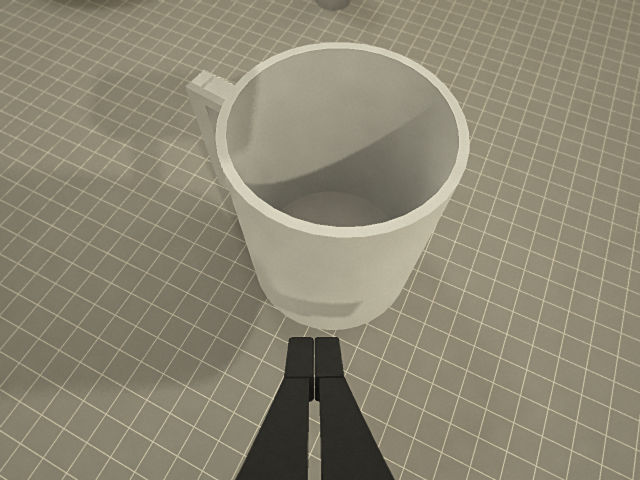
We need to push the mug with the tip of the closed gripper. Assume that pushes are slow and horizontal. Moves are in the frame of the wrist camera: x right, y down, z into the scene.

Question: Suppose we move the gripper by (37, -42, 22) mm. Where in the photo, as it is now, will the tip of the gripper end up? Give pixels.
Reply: (400, 238)

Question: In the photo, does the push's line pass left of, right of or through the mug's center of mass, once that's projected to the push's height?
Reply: Right of it

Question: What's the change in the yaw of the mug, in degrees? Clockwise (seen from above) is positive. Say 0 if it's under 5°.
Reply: -31

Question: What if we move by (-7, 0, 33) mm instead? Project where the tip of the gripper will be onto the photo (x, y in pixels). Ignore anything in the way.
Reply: (300, 329)

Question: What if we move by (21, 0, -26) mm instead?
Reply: (379, 369)
